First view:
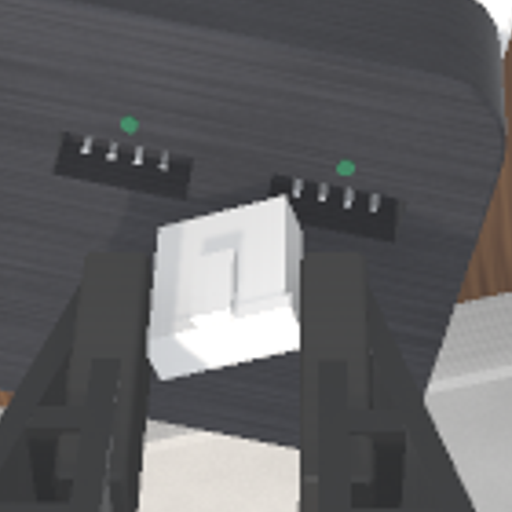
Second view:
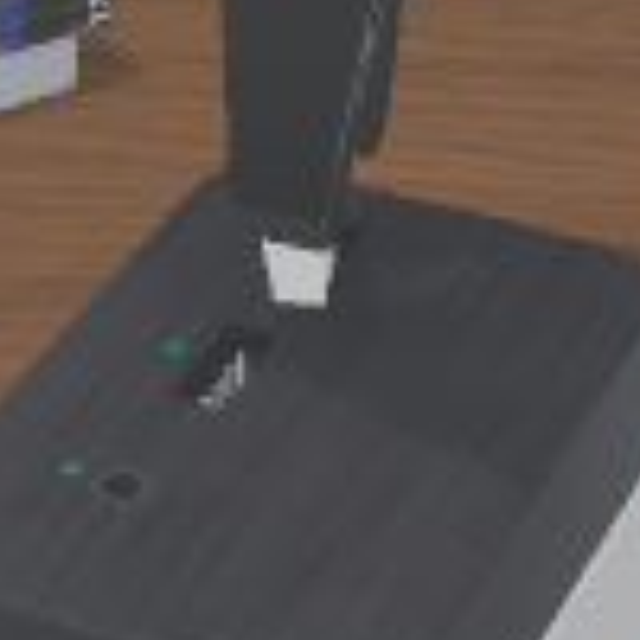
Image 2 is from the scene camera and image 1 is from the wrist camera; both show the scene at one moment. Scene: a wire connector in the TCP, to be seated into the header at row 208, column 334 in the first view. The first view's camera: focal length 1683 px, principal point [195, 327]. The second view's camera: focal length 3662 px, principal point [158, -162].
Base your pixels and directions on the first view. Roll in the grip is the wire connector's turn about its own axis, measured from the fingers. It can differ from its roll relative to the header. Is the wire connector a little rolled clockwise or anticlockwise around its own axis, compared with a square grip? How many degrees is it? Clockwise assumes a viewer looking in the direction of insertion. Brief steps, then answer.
Across its leading end, its midline runs from [167, 243] to [293, 211]
Square in the fingers, that would run from [163, 227] to [297, 228]
So it's rolled about 19° anticlockwise
=> anticlockwise, 19 degrees
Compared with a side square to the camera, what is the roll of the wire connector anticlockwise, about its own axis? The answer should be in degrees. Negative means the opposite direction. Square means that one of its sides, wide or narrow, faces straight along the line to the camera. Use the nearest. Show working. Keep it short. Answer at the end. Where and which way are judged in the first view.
Across its leading end, its midline runs from [167, 243] to [293, 211]
Square to the camera, that would run from [163, 224] to [296, 231]
So it's rolled about 22° anticlockwise
=> +22
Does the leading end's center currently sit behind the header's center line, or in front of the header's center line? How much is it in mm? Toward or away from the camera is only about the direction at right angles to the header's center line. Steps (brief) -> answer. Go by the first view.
The first view: leading end at [230, 227], header at [334, 208]
The second view: leading end at [291, 269], header at [316, 254]
Let g be the gap along the axis, d the offset away from the first view's camera, and s the offset to the right in the first view
s ≈ -11.5 mm
In the first view it looks 3.0 mm out along the axis: 0.57 g + 0.82 d + 0.04 s = 3.0
In the second view it looks -1.6 mm out along the axis: 0.85 g - 0.15 d + 0.5 s = -1.6
Solving: g = 5.0 mm, d = 0.7 mm
=> behind, 0.7 mm
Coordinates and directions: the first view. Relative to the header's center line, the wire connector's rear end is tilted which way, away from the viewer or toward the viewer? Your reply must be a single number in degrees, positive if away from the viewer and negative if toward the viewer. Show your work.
Leading end at [230, 227]
10 mm back along its center line: [226, 288]
If it were straight, that would be at [221, 281]
The difference has a component of 6.2 px away from the viewer
At about 7.37 px/mm, that's 6.2 / 7.37 = 0.8 mm
Its rear end leans asin(0.8 / 10) = 5° that way, so its leading end points toward the viewer
=> +5
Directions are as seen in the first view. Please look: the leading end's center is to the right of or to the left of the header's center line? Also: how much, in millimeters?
left, 11.5 mm
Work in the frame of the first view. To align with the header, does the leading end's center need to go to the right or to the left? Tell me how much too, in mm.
right, 11.5 mm
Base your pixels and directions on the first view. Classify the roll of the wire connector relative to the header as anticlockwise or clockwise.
anticlockwise
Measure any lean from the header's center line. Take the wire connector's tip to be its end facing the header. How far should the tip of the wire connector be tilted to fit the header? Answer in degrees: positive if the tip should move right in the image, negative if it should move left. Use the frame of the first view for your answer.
+4°
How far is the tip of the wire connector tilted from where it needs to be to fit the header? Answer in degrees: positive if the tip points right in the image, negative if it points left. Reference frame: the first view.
-4°
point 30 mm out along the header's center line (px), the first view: [321, 379]
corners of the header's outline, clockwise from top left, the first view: [273, 173], [408, 200], [395, 243], [262, 216]
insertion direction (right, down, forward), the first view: [0.11, -0.62, 0.78]
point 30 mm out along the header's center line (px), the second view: [322, 19]
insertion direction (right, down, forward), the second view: [0.00, 0.90, 0.43]
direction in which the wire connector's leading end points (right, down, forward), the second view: [-0.11, 0.91, 0.40]
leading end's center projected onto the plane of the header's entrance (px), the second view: [291, 308]
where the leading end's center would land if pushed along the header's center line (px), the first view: [234, 202]
